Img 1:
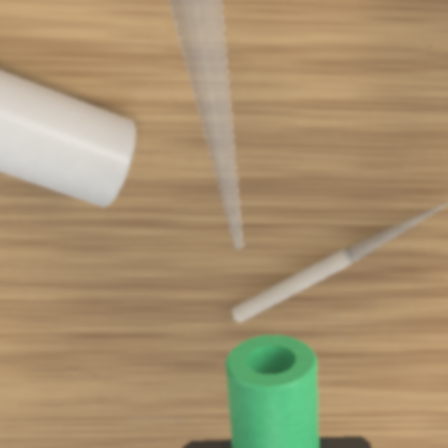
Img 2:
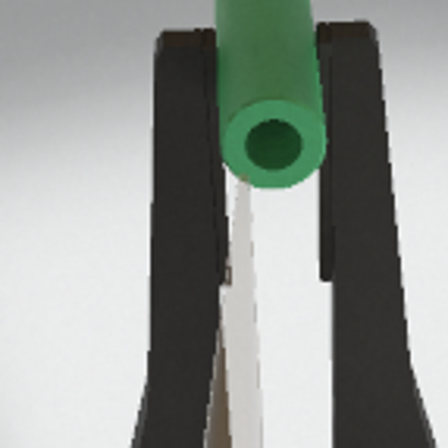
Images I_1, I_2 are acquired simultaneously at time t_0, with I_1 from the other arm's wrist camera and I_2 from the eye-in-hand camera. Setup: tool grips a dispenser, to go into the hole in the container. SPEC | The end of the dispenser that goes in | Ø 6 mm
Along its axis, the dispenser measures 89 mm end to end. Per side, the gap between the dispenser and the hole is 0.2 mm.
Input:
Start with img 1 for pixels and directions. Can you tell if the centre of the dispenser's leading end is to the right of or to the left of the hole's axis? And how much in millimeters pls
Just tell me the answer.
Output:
Left, 3.3 mm
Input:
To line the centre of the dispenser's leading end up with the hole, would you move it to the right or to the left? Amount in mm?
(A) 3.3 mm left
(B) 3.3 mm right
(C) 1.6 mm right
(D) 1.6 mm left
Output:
B
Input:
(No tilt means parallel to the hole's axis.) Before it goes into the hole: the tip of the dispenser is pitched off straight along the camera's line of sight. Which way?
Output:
Away from the lens
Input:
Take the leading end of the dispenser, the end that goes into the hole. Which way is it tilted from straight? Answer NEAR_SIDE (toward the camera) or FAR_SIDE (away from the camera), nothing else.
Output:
FAR_SIDE
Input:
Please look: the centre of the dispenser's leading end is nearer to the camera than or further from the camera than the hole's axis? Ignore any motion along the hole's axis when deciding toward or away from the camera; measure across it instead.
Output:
Further
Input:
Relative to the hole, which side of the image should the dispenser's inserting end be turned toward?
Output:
Left
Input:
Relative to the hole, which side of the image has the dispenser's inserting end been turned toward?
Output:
Right
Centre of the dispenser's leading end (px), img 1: [238, 246]
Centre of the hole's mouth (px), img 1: [271, 359]
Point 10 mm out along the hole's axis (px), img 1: [267, 295]
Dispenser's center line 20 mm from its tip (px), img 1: [215, 113]
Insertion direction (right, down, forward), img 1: [0.03, 0.79, 0.61]
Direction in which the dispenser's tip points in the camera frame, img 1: [0.09, 0.66, 0.75]
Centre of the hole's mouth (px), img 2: [273, 145]
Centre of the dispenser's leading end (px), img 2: [243, 178]
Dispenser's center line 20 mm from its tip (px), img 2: [238, 319]
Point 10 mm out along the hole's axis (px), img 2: [277, 193]
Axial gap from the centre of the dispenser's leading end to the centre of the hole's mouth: 14.4 mm
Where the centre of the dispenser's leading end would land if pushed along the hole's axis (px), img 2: [240, 108]
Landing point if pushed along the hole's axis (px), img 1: [245, 338]
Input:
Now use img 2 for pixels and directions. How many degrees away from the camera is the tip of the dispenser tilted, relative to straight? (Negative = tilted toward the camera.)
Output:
-11.1°
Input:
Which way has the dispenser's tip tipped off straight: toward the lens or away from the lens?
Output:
Toward the lens, by 11.1°.
